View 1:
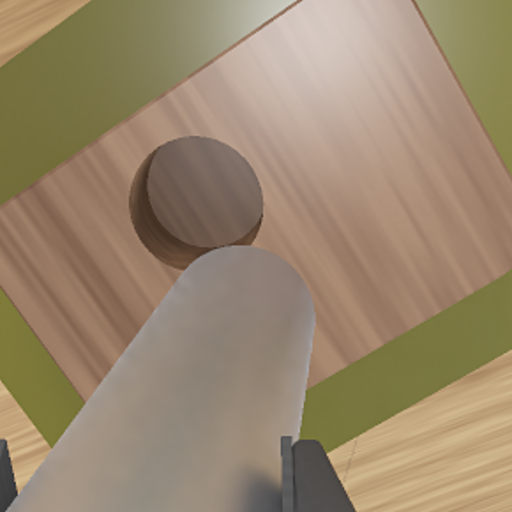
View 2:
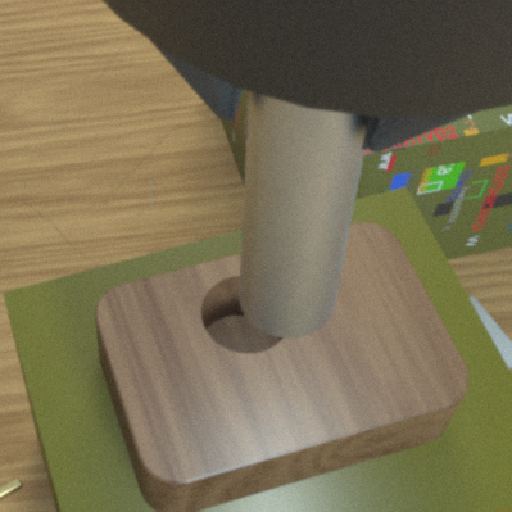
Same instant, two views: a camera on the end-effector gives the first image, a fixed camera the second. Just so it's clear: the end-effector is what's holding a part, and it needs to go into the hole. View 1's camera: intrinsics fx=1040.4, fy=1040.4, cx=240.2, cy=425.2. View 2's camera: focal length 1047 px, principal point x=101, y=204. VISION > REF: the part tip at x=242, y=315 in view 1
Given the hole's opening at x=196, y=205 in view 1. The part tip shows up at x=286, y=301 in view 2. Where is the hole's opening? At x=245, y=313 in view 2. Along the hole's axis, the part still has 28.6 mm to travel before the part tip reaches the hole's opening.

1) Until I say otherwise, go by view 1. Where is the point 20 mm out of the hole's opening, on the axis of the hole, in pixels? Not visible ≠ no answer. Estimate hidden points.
x=182, y=227

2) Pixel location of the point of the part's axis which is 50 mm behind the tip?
x=190, y=442

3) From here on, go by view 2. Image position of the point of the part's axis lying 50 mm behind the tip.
x=303, y=158

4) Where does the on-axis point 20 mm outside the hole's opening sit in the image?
x=251, y=271

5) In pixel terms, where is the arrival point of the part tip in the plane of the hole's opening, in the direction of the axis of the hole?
x=274, y=360

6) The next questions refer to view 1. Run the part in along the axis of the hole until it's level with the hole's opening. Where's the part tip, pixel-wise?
x=253, y=270

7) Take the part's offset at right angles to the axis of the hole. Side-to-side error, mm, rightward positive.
9.5 mm

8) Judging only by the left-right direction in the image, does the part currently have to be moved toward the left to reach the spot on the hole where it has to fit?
Yes

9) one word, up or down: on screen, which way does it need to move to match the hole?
up

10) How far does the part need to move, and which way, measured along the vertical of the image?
10.8 mm toward the top

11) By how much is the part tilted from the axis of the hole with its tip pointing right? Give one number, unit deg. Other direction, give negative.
2

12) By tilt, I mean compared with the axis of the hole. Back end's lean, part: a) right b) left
b

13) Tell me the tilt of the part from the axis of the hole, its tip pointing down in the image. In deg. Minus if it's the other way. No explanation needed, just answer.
1
